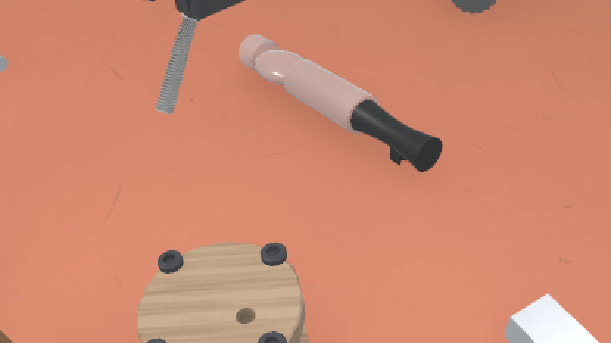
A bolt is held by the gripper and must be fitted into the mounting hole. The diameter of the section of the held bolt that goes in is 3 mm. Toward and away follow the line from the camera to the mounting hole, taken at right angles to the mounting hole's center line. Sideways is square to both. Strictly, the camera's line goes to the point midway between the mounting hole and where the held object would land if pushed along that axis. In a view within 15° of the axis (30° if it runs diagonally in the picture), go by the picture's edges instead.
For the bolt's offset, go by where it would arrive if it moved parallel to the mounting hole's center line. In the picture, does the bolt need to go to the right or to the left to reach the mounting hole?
It needs to go to the right.
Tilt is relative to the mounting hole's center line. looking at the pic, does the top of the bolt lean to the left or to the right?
right
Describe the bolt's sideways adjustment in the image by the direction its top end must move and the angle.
Left, 28°
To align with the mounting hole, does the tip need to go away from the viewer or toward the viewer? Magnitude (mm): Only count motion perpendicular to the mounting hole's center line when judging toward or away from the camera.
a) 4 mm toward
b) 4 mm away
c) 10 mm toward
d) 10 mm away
c
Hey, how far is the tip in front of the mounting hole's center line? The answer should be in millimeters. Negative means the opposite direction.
-10
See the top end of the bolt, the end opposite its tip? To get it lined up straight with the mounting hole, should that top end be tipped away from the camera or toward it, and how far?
Toward the camera, 19 degrees.
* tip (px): [164, 111]
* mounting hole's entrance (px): [245, 315]
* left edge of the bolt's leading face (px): [154, 109]
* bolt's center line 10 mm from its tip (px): [181, 47]
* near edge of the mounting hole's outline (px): [247, 323]
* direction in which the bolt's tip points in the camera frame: [-0.32, 0.90, 0.28]
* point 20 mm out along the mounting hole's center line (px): [225, 237]
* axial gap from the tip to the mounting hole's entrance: 39 mm
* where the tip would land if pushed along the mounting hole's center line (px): [211, 283]
